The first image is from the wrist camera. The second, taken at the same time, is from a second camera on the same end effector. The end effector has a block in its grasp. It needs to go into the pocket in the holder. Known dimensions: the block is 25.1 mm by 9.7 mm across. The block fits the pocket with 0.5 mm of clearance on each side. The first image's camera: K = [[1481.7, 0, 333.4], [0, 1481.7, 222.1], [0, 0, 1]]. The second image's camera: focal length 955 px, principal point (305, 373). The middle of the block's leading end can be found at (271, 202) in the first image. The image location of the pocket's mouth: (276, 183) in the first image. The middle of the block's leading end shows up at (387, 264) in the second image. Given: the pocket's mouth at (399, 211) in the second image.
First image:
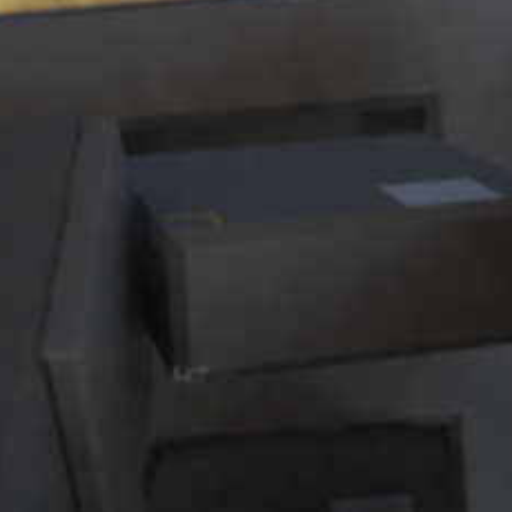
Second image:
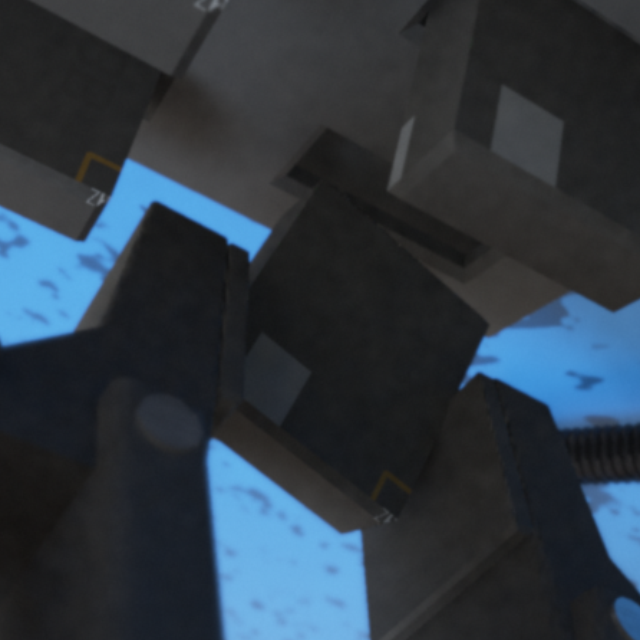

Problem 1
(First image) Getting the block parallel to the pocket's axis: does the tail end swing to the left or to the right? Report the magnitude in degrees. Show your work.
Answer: Leading end at (271, 202)
20 mm back along its center line: (337, 258)
If it were straight, that would be at (261, 269)
The difference has a component of 75.8 px to the right
At about 14.92 px/mm, that's 75.8 / 14.92 = 5.1 mm
Its tail end leans asin(5.1 / 20) = 15° that way, so its leading end points to the left
Final answer: left, 15°

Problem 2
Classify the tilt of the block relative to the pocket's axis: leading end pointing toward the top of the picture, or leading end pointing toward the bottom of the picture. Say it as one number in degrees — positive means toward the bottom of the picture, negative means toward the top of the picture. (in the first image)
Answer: 2

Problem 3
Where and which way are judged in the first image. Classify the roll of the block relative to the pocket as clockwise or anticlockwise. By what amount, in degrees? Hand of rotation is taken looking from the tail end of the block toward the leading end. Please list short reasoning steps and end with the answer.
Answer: Across its leading end, its midline runs from (269, 154) to (274, 249)
Matched to the pocket, that would run from (267, 155) to (276, 249)
So it's rolled about 3° clockwise
Final answer: clockwise, 3°
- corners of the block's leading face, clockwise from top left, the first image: (123, 167), (408, 143), (411, 236), (129, 264)
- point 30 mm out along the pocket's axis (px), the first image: (261, 280)
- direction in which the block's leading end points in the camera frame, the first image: [-0.26, -0.20, 0.95]
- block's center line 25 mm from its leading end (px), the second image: (291, 432)
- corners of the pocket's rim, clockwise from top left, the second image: (325, 135), (515, 239), (462, 276), (282, 183)
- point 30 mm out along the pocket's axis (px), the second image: (348, 438)
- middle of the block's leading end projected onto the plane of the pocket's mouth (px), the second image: (399, 211)
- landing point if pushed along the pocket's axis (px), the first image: (274, 182)

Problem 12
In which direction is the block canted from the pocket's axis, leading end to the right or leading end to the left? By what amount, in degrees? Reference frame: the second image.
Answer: right, 14°

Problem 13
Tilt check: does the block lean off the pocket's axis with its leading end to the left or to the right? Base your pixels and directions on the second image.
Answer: right
